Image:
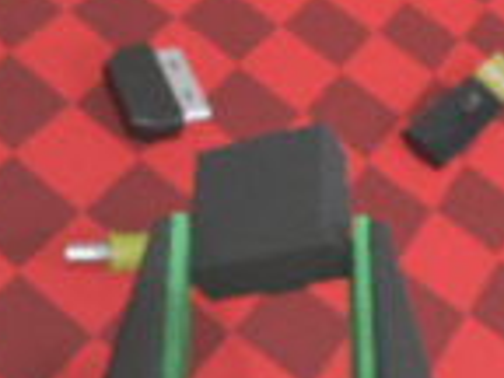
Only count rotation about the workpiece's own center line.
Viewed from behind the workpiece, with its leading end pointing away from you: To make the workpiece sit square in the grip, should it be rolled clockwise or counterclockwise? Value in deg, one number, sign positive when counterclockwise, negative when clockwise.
-25
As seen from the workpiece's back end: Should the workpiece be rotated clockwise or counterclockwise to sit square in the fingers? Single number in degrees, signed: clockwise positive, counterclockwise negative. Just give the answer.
25
